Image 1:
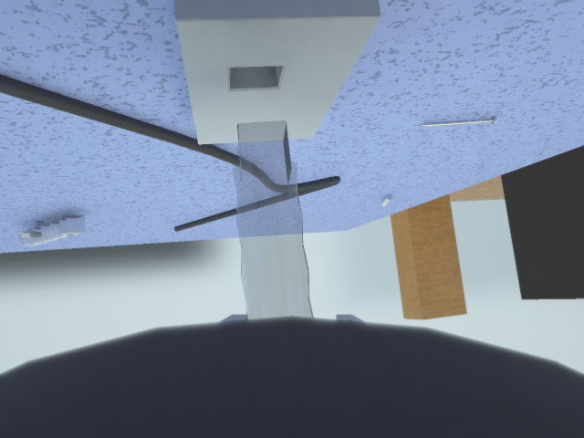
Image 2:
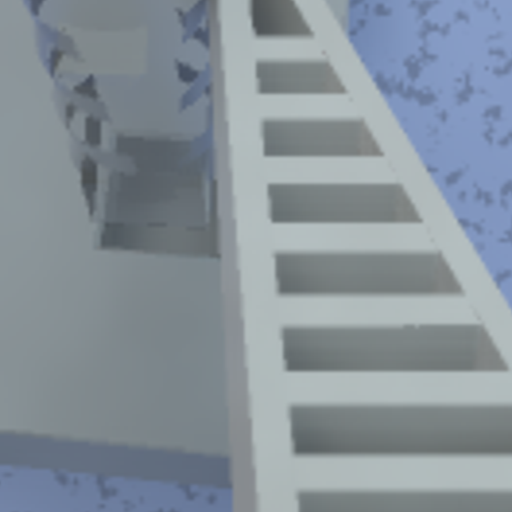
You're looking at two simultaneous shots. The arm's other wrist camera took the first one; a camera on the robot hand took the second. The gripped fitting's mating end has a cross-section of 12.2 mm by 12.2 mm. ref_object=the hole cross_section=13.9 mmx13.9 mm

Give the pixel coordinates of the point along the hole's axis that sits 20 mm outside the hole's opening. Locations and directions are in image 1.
[262, 149]
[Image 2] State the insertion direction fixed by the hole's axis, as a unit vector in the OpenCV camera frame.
[0.09, 0.52, 0.85]
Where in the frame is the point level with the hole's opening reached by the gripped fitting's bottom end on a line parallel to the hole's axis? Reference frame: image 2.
[165, 234]
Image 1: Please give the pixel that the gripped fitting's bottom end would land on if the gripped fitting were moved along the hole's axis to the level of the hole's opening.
[255, 71]
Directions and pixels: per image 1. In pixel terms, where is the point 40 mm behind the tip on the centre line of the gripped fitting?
[276, 285]
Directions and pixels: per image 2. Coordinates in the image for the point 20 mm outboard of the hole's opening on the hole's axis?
[155, 115]
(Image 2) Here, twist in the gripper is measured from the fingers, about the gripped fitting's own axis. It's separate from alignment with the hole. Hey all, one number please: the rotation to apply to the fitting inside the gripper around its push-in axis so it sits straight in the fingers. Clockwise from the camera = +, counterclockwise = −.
-5°
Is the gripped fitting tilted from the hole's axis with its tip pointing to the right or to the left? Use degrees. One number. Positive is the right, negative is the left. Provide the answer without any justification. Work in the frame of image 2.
1
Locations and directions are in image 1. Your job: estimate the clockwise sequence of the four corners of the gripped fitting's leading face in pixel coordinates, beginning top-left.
[238, 123], [284, 120], [281, 139], [239, 141]
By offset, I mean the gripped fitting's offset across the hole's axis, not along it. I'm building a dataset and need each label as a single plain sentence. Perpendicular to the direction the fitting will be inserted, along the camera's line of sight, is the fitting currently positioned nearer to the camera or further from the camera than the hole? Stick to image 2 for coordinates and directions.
It is positioned nearer to the camera.
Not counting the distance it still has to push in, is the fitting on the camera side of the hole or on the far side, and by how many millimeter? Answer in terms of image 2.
On the camera side, 4.9 mm.
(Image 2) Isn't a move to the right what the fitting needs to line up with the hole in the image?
Yes
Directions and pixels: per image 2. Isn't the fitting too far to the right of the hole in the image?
No
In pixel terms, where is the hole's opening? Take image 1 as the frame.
[255, 79]
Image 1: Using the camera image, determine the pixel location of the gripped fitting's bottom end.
[261, 131]
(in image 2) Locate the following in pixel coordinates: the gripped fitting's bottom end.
[155, 172]
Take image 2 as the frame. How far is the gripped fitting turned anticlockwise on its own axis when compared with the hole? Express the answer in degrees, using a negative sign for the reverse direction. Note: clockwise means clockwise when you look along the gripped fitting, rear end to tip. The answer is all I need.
2
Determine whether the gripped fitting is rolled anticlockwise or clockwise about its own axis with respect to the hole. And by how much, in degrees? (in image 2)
Anticlockwise, 2°
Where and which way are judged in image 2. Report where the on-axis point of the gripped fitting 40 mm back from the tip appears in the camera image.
[122, 19]
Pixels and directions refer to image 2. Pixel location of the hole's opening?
[167, 193]
